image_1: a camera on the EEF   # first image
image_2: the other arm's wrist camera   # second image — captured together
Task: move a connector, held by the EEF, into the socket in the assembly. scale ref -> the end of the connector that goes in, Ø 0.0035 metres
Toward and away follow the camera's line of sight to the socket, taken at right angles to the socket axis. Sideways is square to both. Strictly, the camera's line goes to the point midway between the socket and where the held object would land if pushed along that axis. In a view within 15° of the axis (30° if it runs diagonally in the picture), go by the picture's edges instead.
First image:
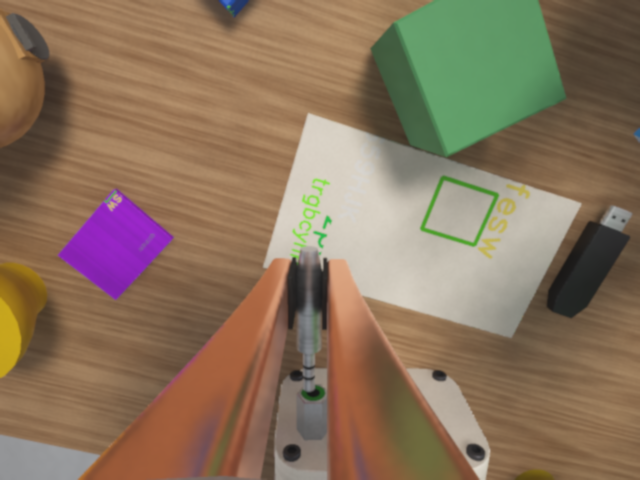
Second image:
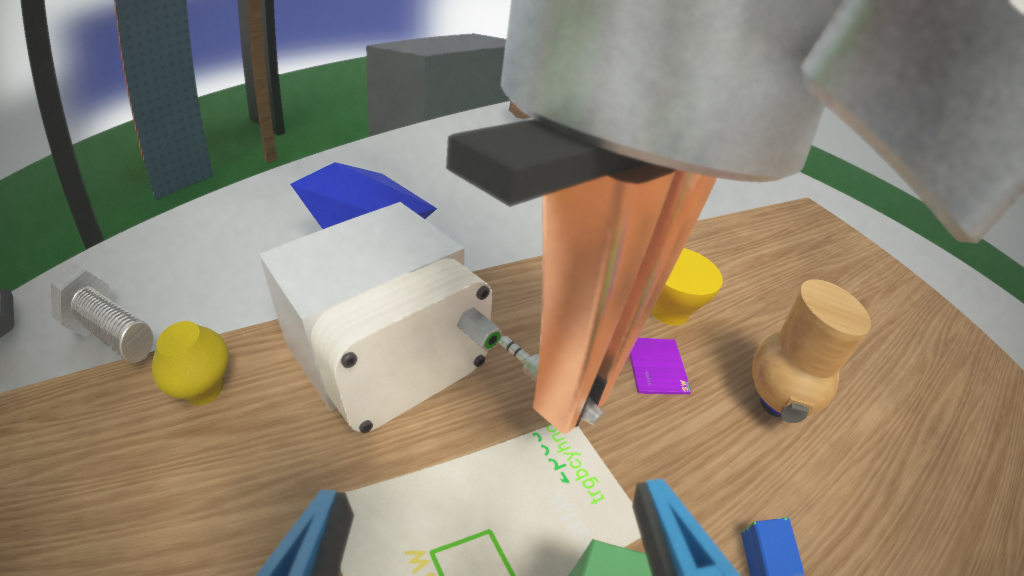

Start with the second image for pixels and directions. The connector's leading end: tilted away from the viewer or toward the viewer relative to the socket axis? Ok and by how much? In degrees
Toward, 1 degree

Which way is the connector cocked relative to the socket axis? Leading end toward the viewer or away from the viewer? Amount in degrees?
Toward, 1 degree

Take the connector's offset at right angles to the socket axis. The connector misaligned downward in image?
No

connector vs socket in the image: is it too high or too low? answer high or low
high
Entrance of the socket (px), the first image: [313, 392]
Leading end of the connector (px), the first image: [308, 389]
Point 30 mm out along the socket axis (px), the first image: [313, 301]
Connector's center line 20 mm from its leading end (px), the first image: [309, 327]
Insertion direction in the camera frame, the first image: [-0.01, 0.95, 0.30]
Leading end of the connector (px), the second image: [501, 338]
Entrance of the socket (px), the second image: [492, 340]
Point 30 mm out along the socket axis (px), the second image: [556, 393]
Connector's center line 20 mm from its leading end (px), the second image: [544, 374]
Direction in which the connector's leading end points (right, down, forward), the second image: [-0.68, -0.51, 0.53]
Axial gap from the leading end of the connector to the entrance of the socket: 3.0 mm
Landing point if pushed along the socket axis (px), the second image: [495, 333]
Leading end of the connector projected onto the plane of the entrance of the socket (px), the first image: [308, 397]

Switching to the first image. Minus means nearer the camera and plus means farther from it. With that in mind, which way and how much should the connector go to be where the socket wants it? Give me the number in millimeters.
+2.2 mm

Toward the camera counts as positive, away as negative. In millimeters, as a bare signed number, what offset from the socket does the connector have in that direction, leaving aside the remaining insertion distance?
2.2
